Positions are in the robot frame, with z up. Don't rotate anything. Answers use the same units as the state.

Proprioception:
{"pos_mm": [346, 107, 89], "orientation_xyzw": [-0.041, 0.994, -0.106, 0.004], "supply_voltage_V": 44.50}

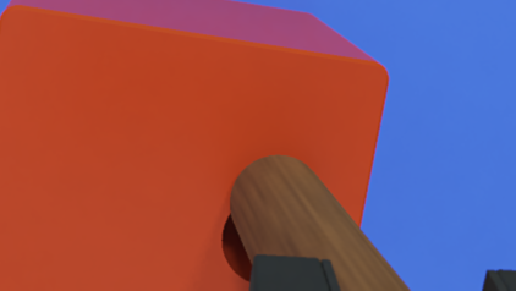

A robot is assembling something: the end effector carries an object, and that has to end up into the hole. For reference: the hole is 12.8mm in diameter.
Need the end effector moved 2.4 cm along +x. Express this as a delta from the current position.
[24, 0, 0]
